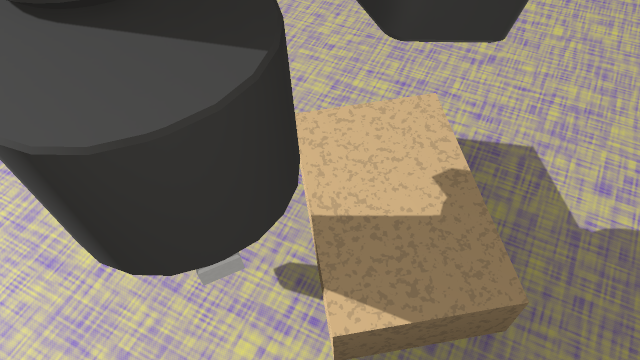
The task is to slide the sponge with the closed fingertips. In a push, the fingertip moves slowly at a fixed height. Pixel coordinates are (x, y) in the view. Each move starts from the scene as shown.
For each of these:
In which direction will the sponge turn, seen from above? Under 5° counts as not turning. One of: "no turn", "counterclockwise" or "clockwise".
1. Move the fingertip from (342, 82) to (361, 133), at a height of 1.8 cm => no turn
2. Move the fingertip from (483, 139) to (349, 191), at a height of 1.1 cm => counterclockwise
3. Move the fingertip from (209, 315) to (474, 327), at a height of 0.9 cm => counterclockwise
